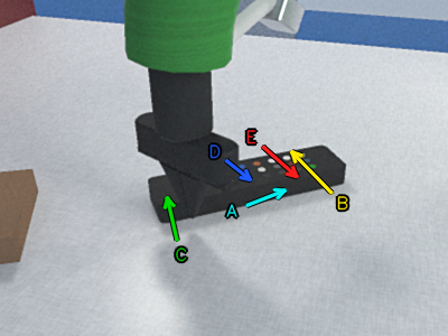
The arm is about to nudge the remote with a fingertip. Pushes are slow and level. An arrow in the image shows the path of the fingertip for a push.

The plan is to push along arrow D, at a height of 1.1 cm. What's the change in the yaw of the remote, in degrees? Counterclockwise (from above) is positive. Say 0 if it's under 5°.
0
